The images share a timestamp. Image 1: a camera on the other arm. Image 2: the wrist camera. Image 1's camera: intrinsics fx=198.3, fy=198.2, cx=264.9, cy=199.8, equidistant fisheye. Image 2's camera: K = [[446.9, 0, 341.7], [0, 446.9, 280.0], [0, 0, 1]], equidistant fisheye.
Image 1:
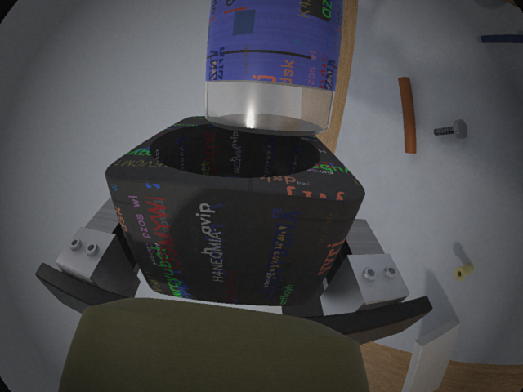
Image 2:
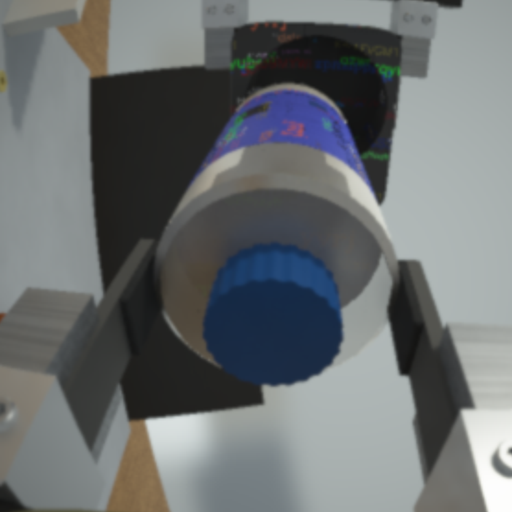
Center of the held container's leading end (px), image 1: (267,121)
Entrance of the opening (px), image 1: (235,139)
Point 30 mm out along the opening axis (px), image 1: (244,53)
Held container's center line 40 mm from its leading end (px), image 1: (275,28)
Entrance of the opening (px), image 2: (316,105)
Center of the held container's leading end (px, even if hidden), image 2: (287,142)
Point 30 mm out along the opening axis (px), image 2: (315,121)
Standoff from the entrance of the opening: 5.0 mm
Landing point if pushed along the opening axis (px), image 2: (288,139)
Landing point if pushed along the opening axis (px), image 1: (265,132)
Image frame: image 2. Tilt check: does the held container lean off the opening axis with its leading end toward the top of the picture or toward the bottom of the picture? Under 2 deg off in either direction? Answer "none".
none
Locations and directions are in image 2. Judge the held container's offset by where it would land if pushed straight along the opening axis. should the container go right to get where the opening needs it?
yes
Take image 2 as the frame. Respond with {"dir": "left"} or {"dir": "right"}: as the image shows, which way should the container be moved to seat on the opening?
{"dir": "right"}
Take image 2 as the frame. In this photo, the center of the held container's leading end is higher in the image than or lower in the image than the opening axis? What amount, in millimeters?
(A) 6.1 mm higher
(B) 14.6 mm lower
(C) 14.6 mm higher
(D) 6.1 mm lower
B
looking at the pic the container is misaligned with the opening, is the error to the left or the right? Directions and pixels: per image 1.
to the right
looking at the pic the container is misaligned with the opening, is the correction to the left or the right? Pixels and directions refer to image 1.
to the left
